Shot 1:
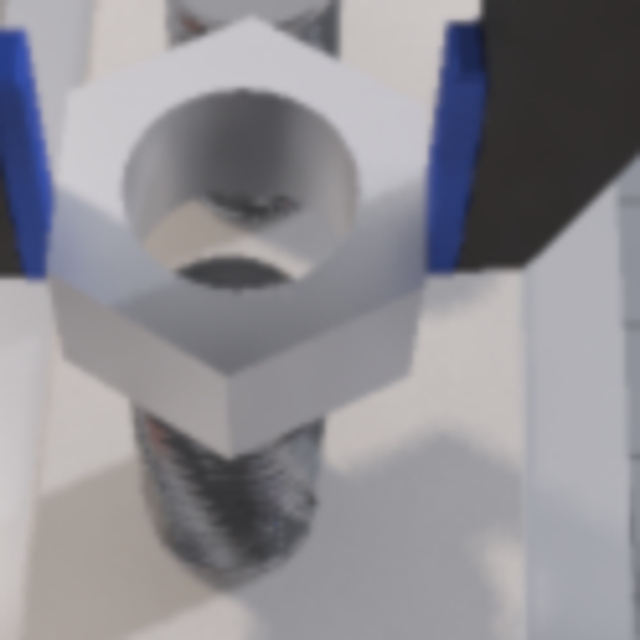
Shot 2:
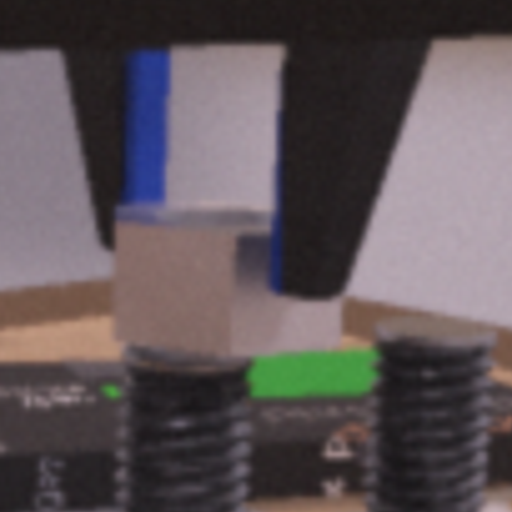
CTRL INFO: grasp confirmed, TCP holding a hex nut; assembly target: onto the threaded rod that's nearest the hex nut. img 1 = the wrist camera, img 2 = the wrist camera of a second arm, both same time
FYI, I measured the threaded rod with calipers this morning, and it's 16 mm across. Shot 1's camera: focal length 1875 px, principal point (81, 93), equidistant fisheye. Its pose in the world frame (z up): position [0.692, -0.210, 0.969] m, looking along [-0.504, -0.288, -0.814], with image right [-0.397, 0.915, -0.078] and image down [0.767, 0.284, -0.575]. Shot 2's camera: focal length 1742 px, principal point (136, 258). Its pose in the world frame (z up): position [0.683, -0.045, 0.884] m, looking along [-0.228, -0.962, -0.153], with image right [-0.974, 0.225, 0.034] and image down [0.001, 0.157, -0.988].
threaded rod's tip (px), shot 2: (187, 348)
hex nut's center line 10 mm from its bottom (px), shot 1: (241, 213)
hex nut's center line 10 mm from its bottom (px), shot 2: (225, 247)
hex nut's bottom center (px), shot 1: (241, 282)
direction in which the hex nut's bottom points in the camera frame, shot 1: [0.08, 0.57, 0.81]
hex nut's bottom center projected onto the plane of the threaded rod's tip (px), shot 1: (242, 293)
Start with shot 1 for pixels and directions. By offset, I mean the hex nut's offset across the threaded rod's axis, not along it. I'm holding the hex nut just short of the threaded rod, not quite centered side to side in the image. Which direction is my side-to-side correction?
Leftward.
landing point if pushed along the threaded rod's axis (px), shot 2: (221, 347)
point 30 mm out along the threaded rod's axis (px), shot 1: (220, 114)
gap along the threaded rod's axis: 1.8 mm
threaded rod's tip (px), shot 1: (227, 340)
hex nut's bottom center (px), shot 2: (222, 332)
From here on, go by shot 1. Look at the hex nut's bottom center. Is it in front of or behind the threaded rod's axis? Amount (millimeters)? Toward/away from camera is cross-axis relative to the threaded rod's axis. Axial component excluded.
4.0 mm behind
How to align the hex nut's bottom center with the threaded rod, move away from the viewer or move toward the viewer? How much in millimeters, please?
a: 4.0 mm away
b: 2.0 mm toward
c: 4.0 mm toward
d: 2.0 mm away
c
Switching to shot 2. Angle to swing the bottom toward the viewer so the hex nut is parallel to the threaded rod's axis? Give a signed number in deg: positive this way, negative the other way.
0
